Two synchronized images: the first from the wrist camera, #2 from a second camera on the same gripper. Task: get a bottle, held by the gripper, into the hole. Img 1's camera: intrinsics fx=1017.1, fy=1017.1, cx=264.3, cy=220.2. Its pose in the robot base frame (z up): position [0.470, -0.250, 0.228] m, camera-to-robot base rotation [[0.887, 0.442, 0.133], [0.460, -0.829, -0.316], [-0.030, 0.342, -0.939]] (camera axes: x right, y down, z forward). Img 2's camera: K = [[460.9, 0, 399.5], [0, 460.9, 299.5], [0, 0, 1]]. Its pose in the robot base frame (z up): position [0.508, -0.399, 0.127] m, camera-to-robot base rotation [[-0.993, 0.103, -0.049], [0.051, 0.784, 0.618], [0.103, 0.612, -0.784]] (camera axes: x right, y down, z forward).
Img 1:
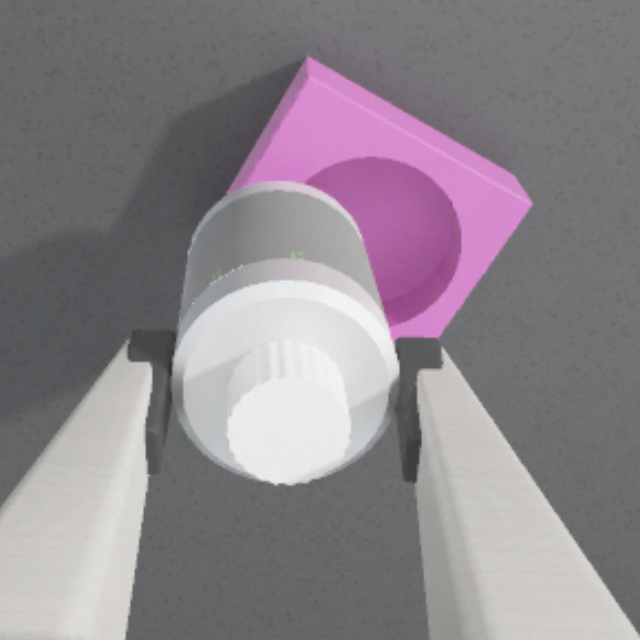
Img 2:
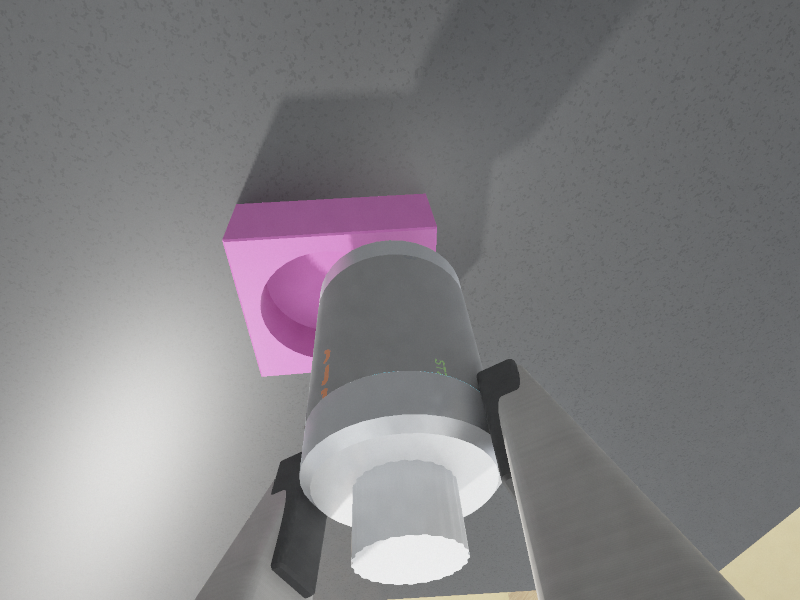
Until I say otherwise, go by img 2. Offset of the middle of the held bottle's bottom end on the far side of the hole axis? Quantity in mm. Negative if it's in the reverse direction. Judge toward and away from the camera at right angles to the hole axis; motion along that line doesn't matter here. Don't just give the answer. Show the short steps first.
Img 2: leading end at [390, 295], hole at [331, 310]
Img 1: leading end at [276, 261], hole at [368, 245]
Let g be the gap along the axis, d the offset away from img 2's camera, and s the offset to the right in img 2
s ≈ 16.8 mm
In img 2 it looks -4.2 mm out along the axis: 0.63 g + 0.77 d - 0.08 s = -4.2
In img 1 it looks -0.1 mm out along the axis: 0.37 g - 0.69 d - 0.63 s = -0.1
Solving: g = 8.5 mm, d = -10.6 mm
Answer: -10.6

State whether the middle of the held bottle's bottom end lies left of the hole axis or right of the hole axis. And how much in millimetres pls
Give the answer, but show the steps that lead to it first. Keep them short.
Leading end at [390, 295], hole at [331, 310]
Gap along the axis ≈ 8.4 mm
Pushed straight in, it lands at [388, 277]
Its miss has a component of 58.4 px right
Scale that way ≈ 3.48 px/mm
Offset = 58.4 / 3.48 = 16.8 mm
Answer: Right, 16.8 mm

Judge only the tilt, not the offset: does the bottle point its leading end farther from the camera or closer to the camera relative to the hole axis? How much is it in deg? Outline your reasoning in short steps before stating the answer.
If it were straight, the bottle would be seen about 38° from end-on
It's seen about 39° from end-on
Its tail end leans 39 - 38 = 1° farther from the camera, so its leading end points closer to the camera
Answer: Closer, 1°
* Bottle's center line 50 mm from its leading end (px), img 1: [285, 377]
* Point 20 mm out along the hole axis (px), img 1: [375, 282]
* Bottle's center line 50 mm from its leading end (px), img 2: [403, 464]
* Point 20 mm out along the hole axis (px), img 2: [330, 358]
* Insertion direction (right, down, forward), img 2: [-0.10, -0.61, 0.78]
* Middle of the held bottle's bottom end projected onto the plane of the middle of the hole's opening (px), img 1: [277, 247]
